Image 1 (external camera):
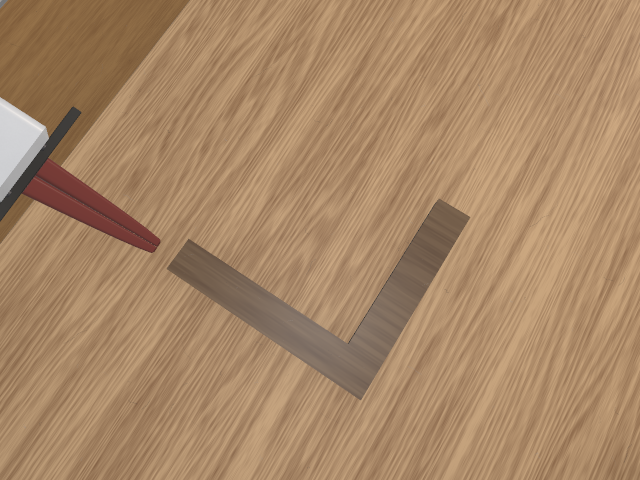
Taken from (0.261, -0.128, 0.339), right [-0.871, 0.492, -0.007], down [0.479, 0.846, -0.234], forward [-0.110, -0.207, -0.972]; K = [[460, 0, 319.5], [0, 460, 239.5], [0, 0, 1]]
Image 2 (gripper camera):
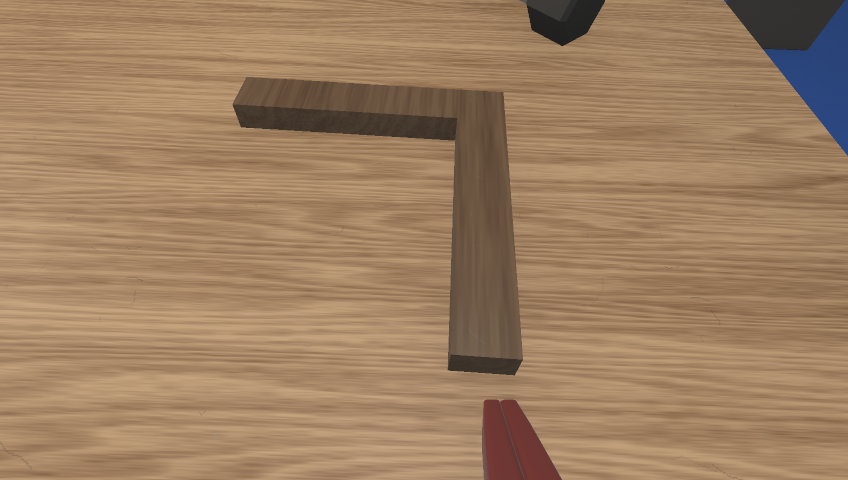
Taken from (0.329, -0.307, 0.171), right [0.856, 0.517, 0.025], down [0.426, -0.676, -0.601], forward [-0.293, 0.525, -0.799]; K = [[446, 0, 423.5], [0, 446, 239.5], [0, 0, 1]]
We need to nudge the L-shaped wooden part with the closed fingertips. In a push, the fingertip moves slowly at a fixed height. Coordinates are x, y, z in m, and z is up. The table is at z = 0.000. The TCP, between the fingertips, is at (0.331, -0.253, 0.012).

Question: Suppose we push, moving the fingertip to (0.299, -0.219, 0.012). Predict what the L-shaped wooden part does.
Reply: It slides along with almost no turn.

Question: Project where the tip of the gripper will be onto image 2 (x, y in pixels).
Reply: (462, 295)

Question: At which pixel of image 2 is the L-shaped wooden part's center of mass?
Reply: (418, 158)

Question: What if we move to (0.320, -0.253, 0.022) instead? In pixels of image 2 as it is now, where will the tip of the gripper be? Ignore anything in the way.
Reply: (473, 386)

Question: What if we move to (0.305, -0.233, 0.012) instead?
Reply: (460, 329)

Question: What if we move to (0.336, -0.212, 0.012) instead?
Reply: (555, 328)
